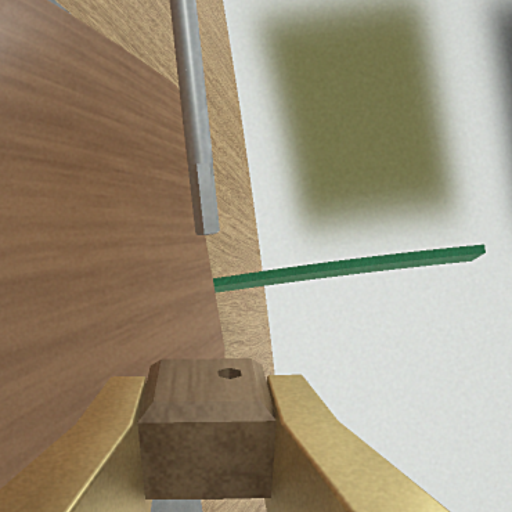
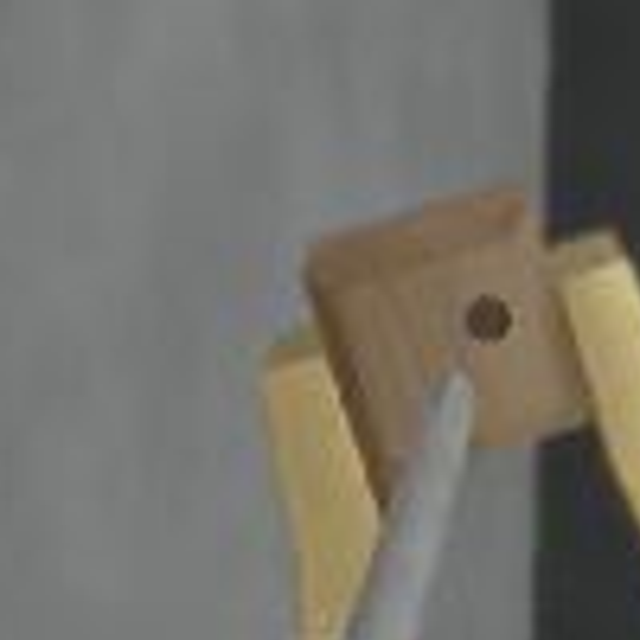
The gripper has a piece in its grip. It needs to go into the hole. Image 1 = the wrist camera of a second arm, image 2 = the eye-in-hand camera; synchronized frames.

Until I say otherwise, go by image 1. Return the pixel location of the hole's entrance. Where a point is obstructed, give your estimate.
x=229, y=373
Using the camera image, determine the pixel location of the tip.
x=207, y=233
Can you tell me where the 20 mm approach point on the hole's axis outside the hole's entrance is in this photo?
x=230, y=245
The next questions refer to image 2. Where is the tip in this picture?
x=453, y=395
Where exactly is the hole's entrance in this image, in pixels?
x=488, y=319
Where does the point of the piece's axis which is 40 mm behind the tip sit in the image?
x=393, y=591
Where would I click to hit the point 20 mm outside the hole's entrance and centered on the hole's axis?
x=497, y=378
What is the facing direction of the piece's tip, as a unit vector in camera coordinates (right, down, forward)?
[0.13, -0.36, 0.92]
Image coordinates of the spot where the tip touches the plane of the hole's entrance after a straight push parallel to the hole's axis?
x=448, y=329
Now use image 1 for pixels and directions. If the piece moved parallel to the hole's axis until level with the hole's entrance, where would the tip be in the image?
x=208, y=373
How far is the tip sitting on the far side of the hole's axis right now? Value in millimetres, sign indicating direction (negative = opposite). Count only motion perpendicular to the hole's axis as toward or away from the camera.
0.1
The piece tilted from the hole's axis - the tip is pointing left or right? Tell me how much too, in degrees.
right, 5.7°
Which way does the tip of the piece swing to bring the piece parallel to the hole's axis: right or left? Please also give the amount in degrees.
left, 5.7°
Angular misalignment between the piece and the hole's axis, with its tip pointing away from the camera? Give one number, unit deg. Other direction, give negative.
-0.3
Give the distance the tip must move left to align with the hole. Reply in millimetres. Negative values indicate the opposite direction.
-3.2
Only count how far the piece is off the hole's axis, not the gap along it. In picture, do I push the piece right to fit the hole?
Yes
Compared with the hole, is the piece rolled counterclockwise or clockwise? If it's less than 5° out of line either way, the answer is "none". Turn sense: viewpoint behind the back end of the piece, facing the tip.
clockwise
